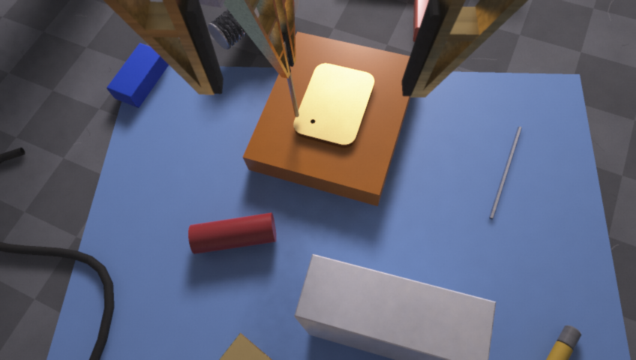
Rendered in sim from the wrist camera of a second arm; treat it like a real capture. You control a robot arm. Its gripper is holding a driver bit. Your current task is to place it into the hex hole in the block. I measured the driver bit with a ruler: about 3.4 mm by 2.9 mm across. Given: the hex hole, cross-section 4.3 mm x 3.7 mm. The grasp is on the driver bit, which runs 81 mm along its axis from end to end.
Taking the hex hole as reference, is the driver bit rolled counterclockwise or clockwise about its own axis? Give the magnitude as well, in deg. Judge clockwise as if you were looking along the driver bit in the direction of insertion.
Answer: Unclear from this view: somewhere between 40° clockwise and 20° counterclockwise. A closer look or another angle would help.
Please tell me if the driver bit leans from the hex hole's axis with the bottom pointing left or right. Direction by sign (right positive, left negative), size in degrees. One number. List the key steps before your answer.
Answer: Bottom at (297, 115)
30 mm back along its center line: (292, 92)
If it were straight, that would be at (292, 92)
The difference has a component of 0.0 px right
At about 1.47 px/mm, that's 0.0 / 1.47 = 0.0 mm
Its tail end leans asin(0.0 / 30) = 0° that way
Answer: 0
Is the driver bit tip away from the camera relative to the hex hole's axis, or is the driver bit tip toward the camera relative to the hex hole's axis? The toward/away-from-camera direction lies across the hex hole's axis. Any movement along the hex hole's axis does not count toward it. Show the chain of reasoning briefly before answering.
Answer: Bottom at (297, 115), hex hole at (312, 121)
Gap along the axis ≈ 4.0 mm
Pushed straight in, it lands at (297, 118)
Its miss has a component of 5.5 px away from the camera
Scale that way ≈ 1.15 px/mm
Offset = 5.5 / 1.15 = 4.8 mm
Answer: away
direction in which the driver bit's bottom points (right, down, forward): [0.07, 0.40, 0.91]
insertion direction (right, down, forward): [0.07, 0.40, 0.91]
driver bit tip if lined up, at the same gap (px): (312, 118)
